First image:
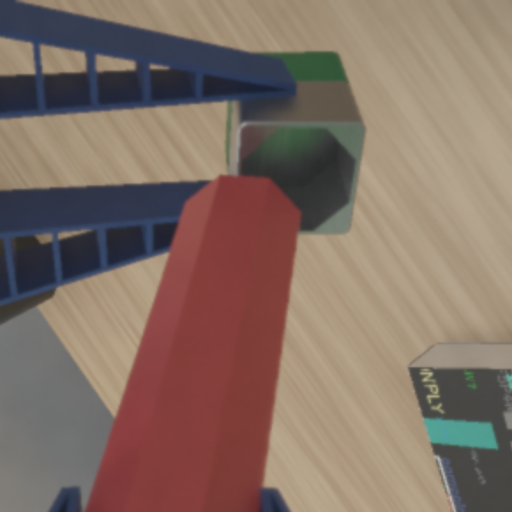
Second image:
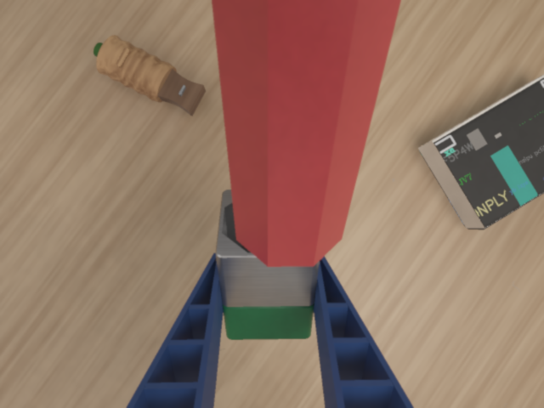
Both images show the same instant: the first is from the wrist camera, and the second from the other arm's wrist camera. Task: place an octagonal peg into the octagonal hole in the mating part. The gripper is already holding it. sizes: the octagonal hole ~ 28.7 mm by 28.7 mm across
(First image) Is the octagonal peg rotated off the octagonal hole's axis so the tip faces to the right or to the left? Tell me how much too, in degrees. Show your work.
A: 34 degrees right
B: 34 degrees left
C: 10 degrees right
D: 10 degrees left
Tip at (242, 225)
50 mm back along its center line: (213, 348)
If it were straight, that would be at (255, 349)
The difference has a component of 40.9 px to the left
At about 4.77 px/mm, that's 40.9 / 4.77 = 8.6 mm
Its tail end leans asin(8.6 / 50) = 10° that way, so its tip points to the right
Answer: C
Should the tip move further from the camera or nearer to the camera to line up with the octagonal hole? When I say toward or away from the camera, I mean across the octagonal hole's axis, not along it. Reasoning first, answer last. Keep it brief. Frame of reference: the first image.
The first image: tip at (242, 225), octagonal hole at (296, 181)
The second image: tip at (288, 224), octagonal hole at (267, 219)
Let g be the gap along the axis, d the offset away from the first image's camera, and s the offset to the right in the first image
s ≈ -15.3 mm
In the first image it looks 7.0 mm out along the axis: 0.48 g + 0.87 d + 0.06 s = 7.0
In the second image it looks -1.4 mm out along the axis: 0.72 g + 0.15 d + 0.68 s = -1.4
Solving: g = 12.0 mm, d = 2.5 mm
Answer: nearer
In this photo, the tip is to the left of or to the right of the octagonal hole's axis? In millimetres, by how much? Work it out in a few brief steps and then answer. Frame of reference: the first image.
Tip at (242, 225), octagonal hole at (296, 181)
Gap along the axis ≈ 11.9 mm
Pushed straight in, it lands at (239, 202)
Its miss has a component of 59.9 px to the left
Scale that way ≈ 3.92 px/mm
Offset = 59.9 / 3.92 = 15.3 mm
Answer: 15.3 mm left
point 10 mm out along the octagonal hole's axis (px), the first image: (300, 201)
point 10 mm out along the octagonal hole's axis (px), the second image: (267, 195)
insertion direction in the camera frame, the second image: [0.00, 0.75, 0.67]
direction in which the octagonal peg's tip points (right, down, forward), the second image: [-0.01, 0.62, 0.79]
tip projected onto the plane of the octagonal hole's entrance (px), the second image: (287, 252)
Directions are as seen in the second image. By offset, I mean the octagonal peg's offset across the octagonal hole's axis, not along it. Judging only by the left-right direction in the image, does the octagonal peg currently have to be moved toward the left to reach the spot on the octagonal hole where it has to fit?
Yes
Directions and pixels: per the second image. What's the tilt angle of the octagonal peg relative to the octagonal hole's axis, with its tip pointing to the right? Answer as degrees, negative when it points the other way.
-1
